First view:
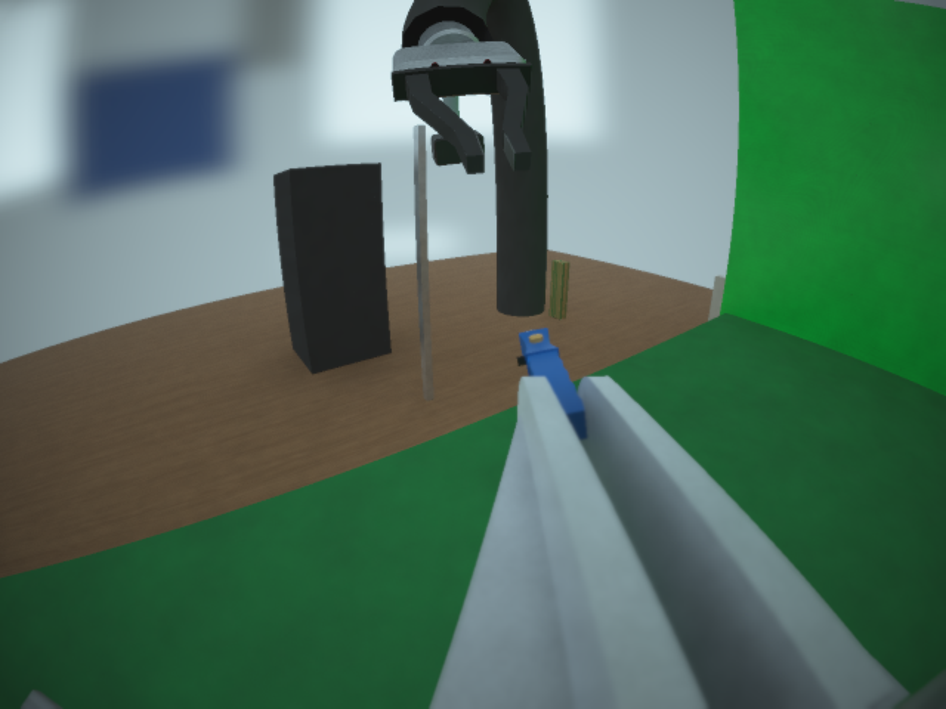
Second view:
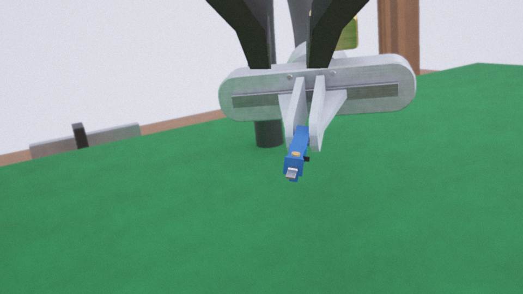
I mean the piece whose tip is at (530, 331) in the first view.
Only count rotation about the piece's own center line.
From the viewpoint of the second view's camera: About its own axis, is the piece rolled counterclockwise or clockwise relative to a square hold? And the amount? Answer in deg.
Clockwise, 12°
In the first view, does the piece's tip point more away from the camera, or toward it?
Away
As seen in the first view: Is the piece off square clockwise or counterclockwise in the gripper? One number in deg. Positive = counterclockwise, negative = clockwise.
+12
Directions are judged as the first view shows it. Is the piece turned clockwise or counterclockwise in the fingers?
Counterclockwise
